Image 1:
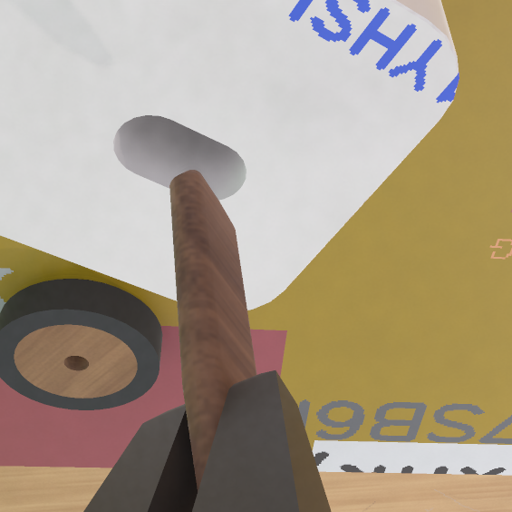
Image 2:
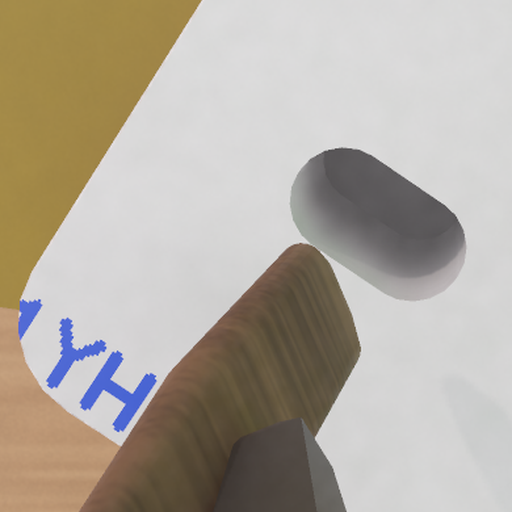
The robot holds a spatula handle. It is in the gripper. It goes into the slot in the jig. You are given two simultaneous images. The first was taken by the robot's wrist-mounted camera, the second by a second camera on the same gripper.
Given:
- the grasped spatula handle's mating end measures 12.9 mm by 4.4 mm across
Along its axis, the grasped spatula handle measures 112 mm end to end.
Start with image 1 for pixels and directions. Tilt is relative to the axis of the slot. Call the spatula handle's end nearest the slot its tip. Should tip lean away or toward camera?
toward
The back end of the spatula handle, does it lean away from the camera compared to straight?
No
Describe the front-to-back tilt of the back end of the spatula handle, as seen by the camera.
Leaning toward the camera
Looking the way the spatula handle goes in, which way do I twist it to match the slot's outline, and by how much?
Counterclockwise, 34°
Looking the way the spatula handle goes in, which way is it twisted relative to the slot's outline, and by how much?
Clockwise, 34°
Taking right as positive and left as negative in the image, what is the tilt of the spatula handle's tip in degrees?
-6°
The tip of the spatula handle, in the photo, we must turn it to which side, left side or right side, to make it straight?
right
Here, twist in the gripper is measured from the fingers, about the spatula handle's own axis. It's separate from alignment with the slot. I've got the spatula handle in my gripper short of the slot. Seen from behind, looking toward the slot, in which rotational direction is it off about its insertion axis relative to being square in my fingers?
Clockwise
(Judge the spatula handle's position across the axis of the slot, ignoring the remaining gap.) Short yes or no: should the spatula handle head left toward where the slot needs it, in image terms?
Yes
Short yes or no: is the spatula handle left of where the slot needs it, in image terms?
No
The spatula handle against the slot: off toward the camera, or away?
toward the camera
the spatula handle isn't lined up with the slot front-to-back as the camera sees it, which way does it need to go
back, away from the camera
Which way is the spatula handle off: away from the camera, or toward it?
toward
